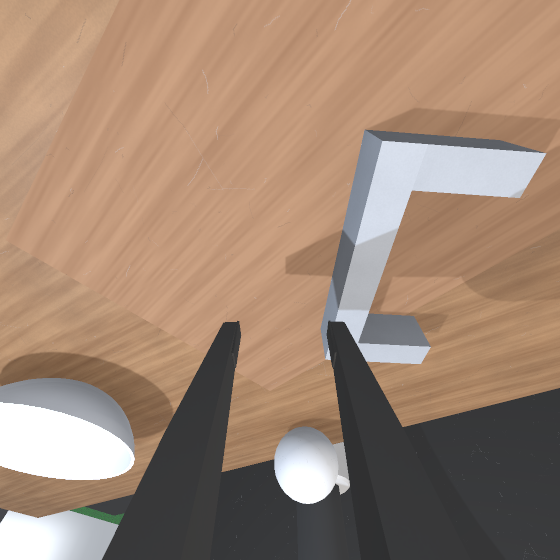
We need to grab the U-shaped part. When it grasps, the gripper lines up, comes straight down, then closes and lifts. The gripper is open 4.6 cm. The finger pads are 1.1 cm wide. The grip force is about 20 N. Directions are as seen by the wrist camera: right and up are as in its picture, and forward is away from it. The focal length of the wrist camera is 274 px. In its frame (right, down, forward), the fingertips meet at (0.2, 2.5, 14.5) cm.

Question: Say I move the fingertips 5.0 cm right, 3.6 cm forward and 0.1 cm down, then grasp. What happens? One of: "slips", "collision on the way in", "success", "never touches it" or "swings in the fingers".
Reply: success
